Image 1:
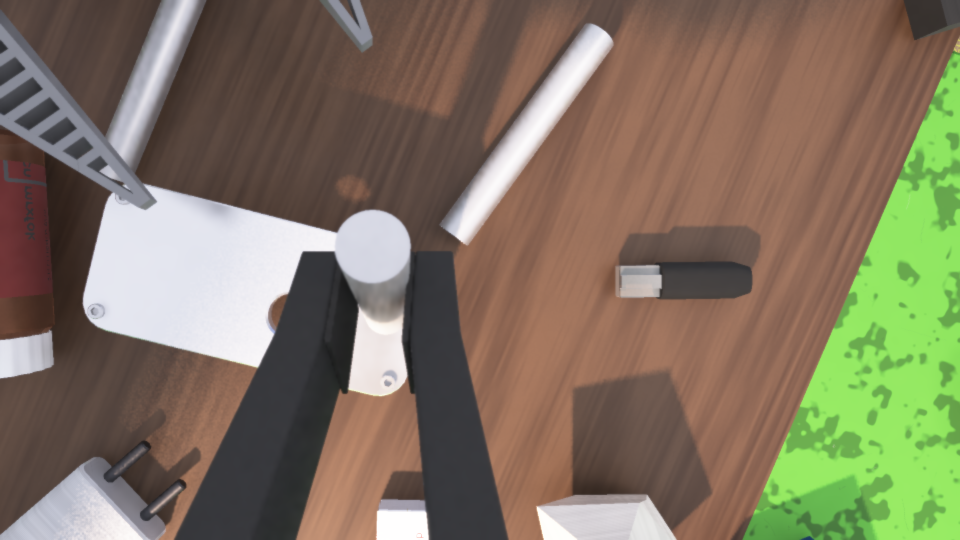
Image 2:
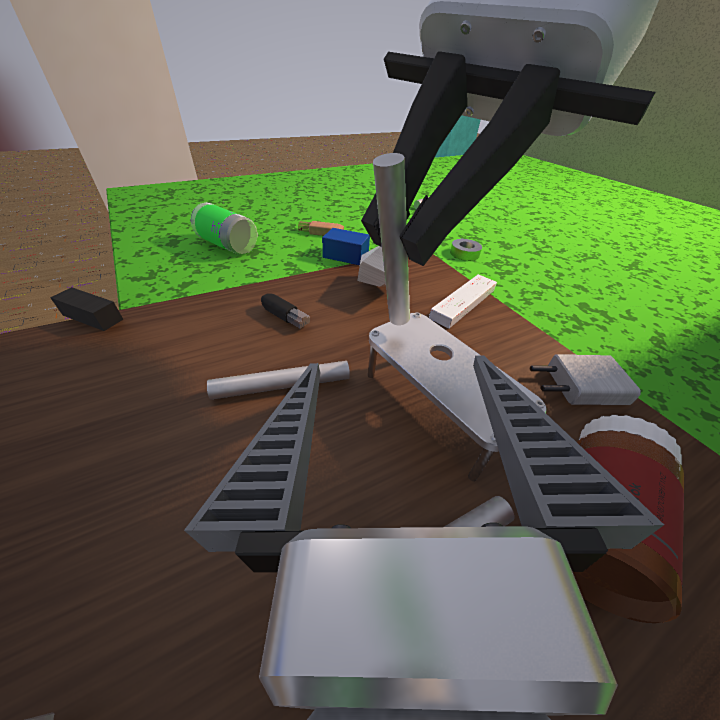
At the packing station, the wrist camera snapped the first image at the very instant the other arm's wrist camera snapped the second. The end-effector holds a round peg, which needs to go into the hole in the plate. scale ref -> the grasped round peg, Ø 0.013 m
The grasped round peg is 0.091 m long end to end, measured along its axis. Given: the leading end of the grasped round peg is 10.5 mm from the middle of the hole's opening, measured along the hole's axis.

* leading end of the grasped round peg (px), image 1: (386, 313)
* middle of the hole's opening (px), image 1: (289, 315)
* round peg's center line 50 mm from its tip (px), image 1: (380, 285)
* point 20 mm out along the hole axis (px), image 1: (273, 323)
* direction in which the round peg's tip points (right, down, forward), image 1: [-0.11, 0.19, 0.98]
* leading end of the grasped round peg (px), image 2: (399, 317)
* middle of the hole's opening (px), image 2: (441, 351)
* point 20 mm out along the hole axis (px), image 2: (449, 325)
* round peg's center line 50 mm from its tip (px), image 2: (394, 247)
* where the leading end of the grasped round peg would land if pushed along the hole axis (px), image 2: (397, 331)
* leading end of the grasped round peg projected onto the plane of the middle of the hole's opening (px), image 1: (389, 309)
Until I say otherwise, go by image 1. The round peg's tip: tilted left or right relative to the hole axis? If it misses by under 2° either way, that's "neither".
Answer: left
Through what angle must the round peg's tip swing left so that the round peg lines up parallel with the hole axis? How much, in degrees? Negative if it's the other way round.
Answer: -4
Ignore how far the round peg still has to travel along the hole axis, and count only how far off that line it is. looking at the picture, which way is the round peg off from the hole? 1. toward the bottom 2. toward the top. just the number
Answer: 2
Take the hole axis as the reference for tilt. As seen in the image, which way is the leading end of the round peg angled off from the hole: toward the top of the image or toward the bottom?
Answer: bottom
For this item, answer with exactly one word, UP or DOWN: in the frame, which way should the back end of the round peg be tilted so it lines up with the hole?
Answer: DOWN
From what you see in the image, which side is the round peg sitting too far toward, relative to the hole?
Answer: The right
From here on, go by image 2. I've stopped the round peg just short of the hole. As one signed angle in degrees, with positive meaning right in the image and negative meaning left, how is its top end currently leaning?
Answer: -9°
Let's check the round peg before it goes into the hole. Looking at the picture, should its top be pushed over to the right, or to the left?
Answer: Right
